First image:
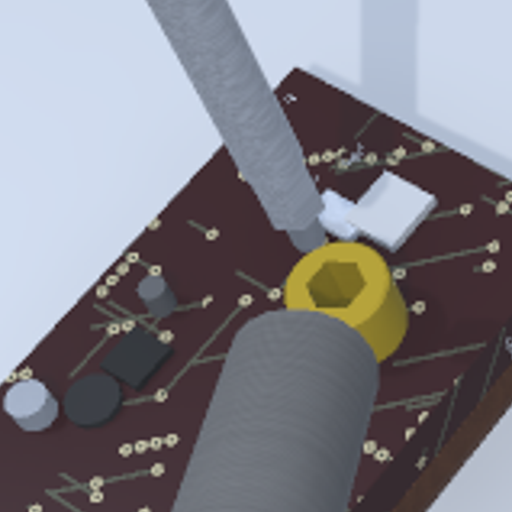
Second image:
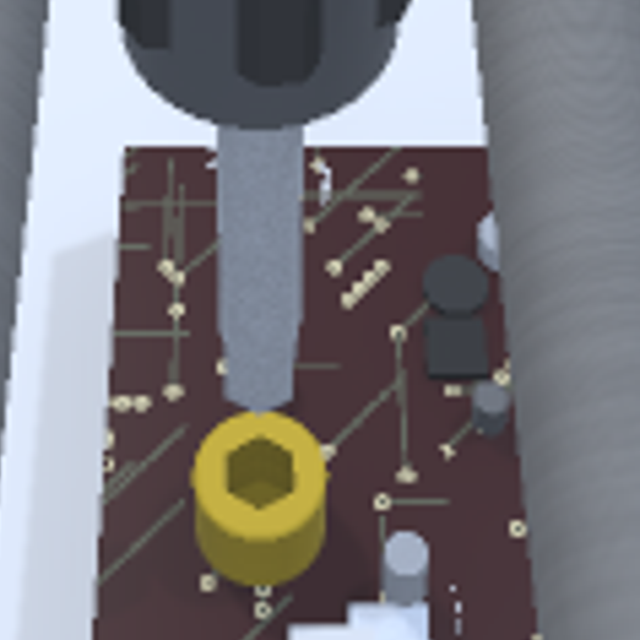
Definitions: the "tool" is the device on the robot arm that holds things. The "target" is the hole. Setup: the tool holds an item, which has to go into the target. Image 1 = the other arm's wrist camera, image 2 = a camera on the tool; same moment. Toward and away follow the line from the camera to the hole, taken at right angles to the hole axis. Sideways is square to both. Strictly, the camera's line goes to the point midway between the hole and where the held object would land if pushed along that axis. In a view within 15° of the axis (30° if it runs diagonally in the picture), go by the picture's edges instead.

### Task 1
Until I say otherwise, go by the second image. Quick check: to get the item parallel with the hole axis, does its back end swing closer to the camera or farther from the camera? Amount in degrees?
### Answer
0 degrees

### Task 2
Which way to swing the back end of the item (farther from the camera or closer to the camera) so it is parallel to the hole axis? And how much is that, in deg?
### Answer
0 degrees

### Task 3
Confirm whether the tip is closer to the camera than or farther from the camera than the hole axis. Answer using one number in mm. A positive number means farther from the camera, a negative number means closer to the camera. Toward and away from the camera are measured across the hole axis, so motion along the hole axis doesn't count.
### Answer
0.0
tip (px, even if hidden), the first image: [296, 209]
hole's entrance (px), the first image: [336, 284]
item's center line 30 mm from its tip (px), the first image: [218, 59]
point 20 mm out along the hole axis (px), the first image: [291, 198]
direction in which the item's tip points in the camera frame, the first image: [0.09, 0.50, 0.86]
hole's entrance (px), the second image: [260, 472]
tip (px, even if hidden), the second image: [259, 382]
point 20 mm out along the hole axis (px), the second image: [259, 369]
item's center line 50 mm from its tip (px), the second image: [259, 64]
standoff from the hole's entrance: 17.6 mm
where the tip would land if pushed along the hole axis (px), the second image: [260, 472]
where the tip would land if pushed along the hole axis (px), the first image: [335, 284]

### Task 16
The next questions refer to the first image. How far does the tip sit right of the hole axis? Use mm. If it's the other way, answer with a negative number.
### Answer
0.0
